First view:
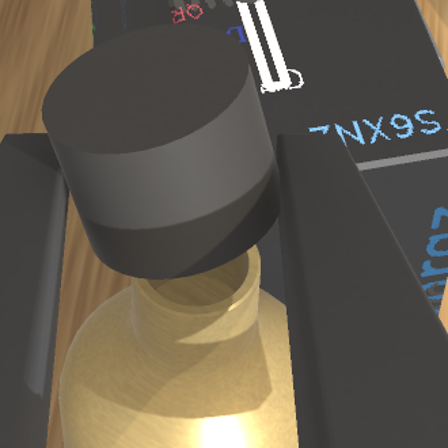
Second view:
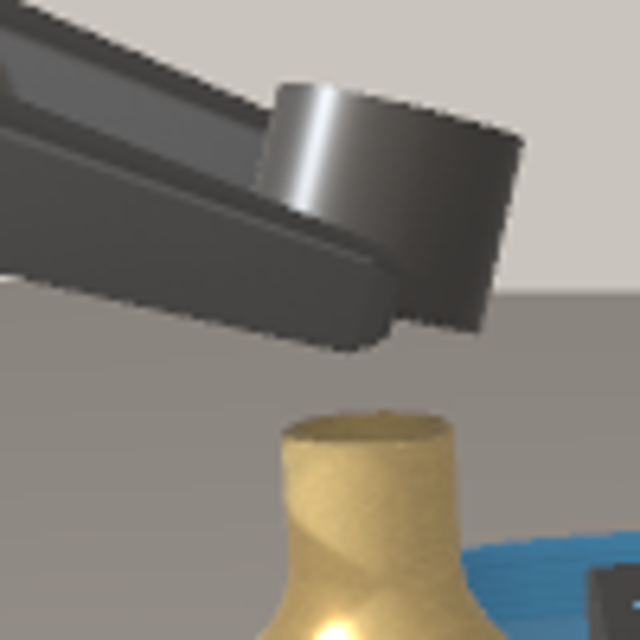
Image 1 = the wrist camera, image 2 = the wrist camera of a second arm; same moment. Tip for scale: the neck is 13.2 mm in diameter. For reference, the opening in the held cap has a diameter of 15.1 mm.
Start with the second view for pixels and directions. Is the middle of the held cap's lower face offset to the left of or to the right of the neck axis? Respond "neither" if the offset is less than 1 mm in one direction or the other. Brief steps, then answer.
Leading end at (356, 306), neck at (368, 428)
Gap along the axis ≈ 9.2 mm
Pushed straight on, it lands at (362, 425)
Its miss has a component of 5.1 px left
Scale that way ≈ 13.11 px/mm
Offset = 5.1 / 13.11 = 0.4 mm
=> neither

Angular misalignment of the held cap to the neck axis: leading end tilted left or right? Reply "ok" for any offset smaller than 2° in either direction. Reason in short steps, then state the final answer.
Leading end at (356, 306)
10 mm back along its center line: (386, 178)
If it were straight, that would be at (350, 176)
The difference has a component of 35.9 px right
At about 13.09 px/mm, that's 35.9 / 13.09 = 2.7 mm
Its top leans asin(2.7 / 10) = 16° that way, so its leading end points left
=> left

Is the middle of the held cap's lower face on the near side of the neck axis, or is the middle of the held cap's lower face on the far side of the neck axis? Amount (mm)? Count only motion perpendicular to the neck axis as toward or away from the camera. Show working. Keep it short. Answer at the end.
The second view: leading end at (356, 306), neck at (368, 428)
The first view: leading end at (185, 211), neck at (195, 261)
Let g be the gap along the axis, d the offset away from the second view's camera, and s the offset to the right in the second view
s ≈ -0.4 mm
In the second view it looks 9.2 mm out along the axis: 0.98 g + 0.2 d = 9.2
In the first view it looks -1.1 mm across the axis (right is positive): -0.97 d - 0.24 s = -1.1
Solving: g = 9.1 mm, d = 1.2 mm
=> 1.2 mm to the far side

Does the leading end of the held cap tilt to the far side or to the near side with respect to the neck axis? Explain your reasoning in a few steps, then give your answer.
If it were straight, the held cap would be seen about 80° from end-on
It's seen about 92° from end-on
Its top leans 92 - 80 = 12° to the far side, so its leading end points to the near side
=> near side
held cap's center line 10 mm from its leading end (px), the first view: (159, 130)
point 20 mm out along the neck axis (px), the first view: (198, 134)
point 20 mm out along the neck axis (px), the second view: (354, 167)
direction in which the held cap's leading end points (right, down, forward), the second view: [-0.23, 0.96, -0.14]
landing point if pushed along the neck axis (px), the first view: (185, 267)
